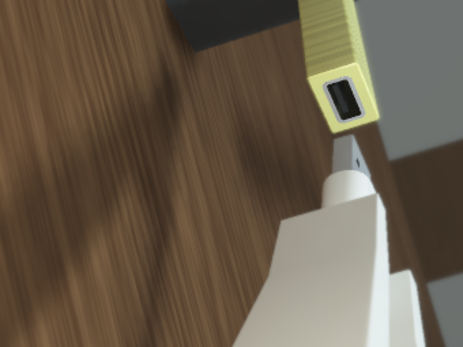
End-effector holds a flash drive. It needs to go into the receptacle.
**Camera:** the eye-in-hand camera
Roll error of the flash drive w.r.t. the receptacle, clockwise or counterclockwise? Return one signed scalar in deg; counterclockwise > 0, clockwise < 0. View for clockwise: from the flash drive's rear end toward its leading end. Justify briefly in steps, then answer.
Across its leading end, its midline runs from (342, 159) to (361, 154)
Matched to the receptacle, that would run from (342, 159) to (362, 154)
So it's rolled about 2° counterclockwise
=> 2
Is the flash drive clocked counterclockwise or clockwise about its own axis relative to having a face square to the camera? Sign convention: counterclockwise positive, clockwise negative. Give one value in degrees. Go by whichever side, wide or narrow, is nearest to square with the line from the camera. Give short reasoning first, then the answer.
Across its leading end, its midline runs from (342, 159) to (361, 154)
Square to the camera, that would run from (341, 156) to (362, 157)
So it's rolled about 20° counterclockwise
=> 20
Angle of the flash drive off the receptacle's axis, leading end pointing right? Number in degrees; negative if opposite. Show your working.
Leading end at (352, 157)
10 mm back along its center line: (351, 188)
If it were straight, that would be at (358, 193)
The difference has a component of 5.6 px left
At about 4.87 px/mm, that's 5.6 / 4.87 = 1.1 mm
Its rear end leans asin(1.1 / 10) = 6° that way, so its leading end points right
=> 6
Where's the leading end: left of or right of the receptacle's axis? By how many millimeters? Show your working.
Leading end at (352, 157), receptacle at (344, 100)
Gap along the axis ≈ 20.1 mm
Pushed straight in, it lands at (341, 93)
Its miss has a component of 1.9 px left
Scale that way ≈ 4.17 px/mm
Offset = 1.9 / 4.17 = 0.5 mm
=> left, 0.5 mm
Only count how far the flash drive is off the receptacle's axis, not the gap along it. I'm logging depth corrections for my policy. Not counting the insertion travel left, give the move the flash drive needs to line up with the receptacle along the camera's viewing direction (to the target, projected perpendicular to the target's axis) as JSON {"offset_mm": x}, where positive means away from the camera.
{"offset_mm": 2.2}
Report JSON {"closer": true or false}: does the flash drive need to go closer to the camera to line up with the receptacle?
{"closer": false}
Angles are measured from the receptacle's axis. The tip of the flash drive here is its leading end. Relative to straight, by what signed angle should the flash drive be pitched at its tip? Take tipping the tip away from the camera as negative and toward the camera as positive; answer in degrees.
+10°
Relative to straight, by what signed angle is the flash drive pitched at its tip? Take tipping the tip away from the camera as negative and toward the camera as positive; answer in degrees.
-10°
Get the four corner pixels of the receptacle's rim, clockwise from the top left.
(325, 85), (347, 78), (362, 114), (341, 120)
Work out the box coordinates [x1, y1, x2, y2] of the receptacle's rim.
[325, 78, 362, 120]
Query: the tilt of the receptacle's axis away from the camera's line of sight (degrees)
44 degrees
